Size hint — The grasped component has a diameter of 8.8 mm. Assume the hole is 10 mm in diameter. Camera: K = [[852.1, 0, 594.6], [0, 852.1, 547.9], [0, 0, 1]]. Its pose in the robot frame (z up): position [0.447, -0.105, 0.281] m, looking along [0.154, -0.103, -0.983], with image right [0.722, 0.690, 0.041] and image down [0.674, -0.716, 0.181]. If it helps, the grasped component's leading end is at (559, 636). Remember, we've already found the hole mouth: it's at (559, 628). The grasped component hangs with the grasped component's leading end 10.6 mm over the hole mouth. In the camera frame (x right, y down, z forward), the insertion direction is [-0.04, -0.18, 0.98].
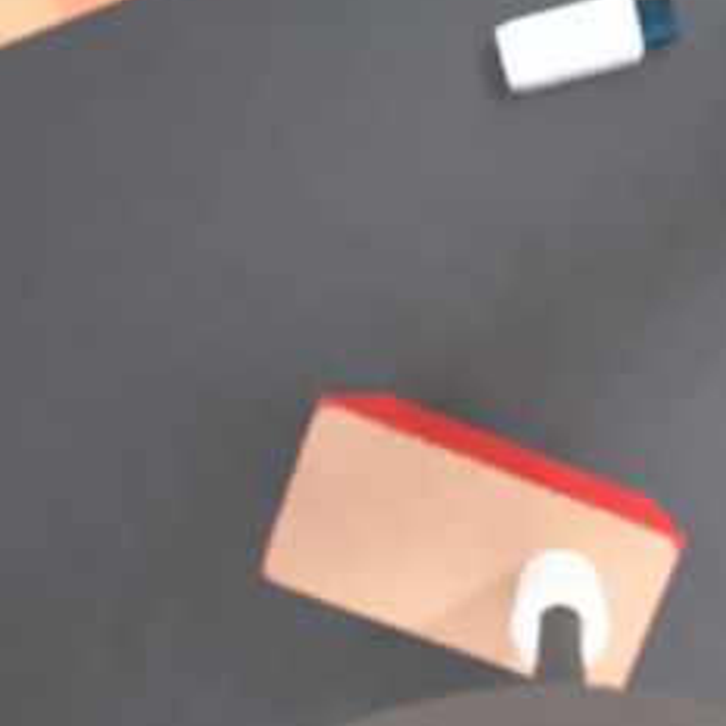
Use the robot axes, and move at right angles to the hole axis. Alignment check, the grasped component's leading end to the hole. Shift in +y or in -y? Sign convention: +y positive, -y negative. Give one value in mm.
-1.1

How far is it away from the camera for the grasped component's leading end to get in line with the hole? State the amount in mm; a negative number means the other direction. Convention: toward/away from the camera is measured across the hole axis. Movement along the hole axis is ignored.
1.4

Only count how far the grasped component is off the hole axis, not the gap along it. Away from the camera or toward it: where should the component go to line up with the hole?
Away from it

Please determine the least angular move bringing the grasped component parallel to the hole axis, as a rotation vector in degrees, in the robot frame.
[0, 0, 0]

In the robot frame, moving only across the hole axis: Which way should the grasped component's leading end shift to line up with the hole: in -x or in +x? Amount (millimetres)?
+x, 0.9 mm

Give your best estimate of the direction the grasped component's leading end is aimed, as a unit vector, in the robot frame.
[0.00, 0.00, -1.00]
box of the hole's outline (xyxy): [534, 604, 584, 652]
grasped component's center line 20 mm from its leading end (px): (559, 670)
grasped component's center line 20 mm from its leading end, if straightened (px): (559, 670)
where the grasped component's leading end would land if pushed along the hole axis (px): (559, 621)
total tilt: 0°
